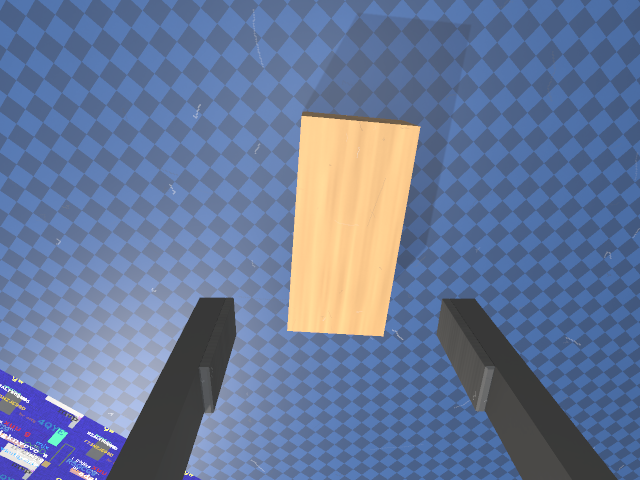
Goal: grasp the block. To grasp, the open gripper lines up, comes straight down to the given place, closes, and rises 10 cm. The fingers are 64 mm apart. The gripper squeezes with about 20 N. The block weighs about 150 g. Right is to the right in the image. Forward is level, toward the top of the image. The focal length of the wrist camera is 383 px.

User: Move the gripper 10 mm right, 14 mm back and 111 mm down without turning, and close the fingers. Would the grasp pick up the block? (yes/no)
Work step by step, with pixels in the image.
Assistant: Open fingertips: (287, 232) and (394, 233)
Their height above the table: 10 mm
Way in: clear.
The fingers overlap it by 27 mm from their tips.
Width at the pads: 56 mm
Once gripped, the pads press on it head-on.
Weight: about 150 g
Center of mass: (344, 227), 7 mm horizontally from the middle of where it's gripped
The pads can hold that.
Answer: yes
